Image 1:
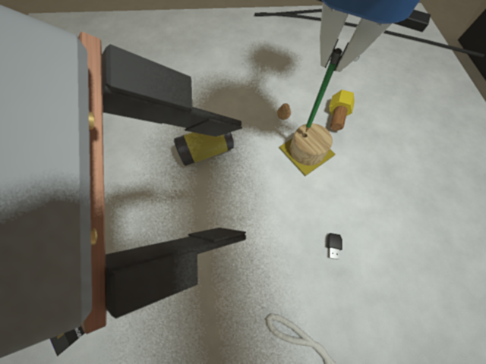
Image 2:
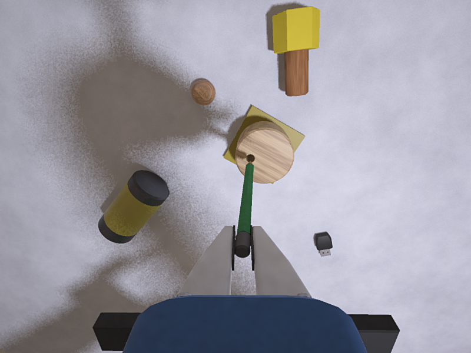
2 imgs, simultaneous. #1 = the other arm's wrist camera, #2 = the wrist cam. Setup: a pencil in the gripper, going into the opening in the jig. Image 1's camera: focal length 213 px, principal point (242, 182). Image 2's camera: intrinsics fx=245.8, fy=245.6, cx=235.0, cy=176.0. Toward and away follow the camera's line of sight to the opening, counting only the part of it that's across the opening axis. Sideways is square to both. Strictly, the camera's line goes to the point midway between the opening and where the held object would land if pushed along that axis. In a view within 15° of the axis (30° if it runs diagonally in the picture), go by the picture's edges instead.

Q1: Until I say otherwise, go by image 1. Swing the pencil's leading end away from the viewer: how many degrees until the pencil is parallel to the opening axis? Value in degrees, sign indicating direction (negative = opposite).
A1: -1.1
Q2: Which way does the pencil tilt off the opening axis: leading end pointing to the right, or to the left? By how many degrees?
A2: right, 1.2°
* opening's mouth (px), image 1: (304, 135)
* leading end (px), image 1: (305, 132)
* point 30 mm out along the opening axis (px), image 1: (310, 121)
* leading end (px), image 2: (250, 161)
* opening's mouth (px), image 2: (250, 158)
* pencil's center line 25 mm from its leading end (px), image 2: (249, 172)
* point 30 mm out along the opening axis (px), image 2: (250, 170)
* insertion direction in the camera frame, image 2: [0.07, -0.39, 0.92]
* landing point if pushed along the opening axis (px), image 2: (250, 158)
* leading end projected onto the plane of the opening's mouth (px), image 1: (304, 135)
